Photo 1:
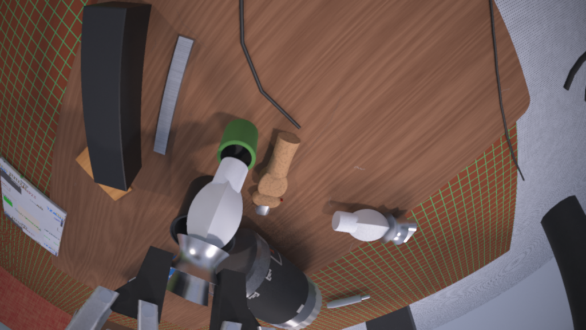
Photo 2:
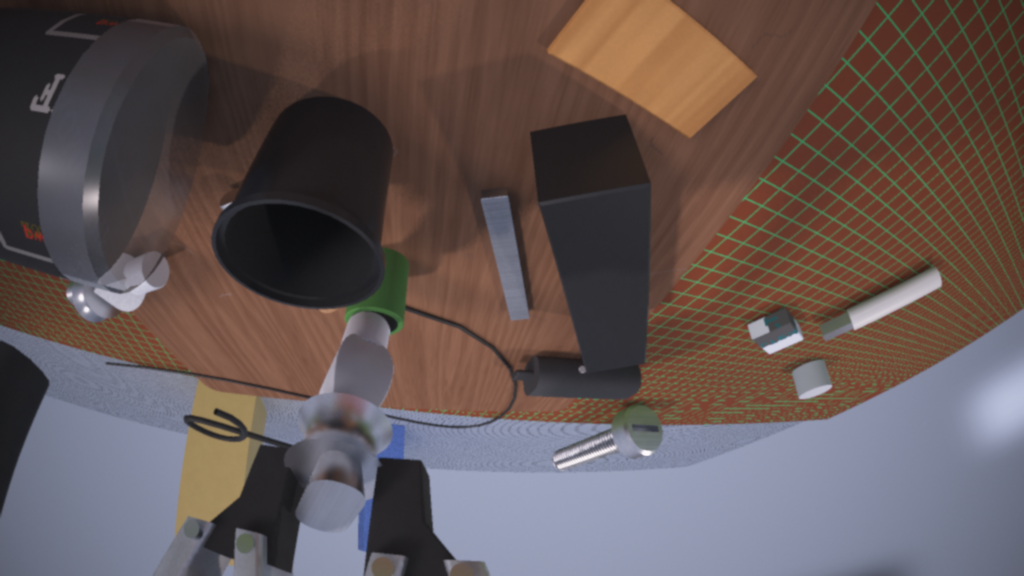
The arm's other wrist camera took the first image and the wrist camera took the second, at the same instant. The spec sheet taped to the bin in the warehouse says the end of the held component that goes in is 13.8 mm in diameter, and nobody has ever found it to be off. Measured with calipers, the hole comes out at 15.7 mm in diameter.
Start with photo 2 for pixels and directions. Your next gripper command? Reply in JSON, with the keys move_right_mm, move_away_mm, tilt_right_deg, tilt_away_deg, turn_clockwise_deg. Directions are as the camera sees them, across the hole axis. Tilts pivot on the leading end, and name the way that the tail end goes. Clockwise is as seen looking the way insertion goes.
{"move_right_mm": 1.5, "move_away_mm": 1.7, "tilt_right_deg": 5, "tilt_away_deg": 26, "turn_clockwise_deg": 0}
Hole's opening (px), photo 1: [236, 157]
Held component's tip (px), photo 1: [235, 165]
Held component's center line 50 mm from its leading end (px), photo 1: [196, 263]
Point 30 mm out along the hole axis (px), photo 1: [227, 200]
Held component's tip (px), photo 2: [368, 328]
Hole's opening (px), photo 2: [374, 323]
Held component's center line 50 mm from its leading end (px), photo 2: [339, 454]
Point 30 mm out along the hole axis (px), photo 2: [365, 413]
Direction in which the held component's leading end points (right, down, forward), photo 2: [-0.11, -0.51, 0.85]
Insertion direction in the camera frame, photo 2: [-0.05, -0.85, 0.53]
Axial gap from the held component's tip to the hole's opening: 3.0 mm
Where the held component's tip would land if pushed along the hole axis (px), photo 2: [369, 320]
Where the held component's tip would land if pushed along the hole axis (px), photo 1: [235, 161]
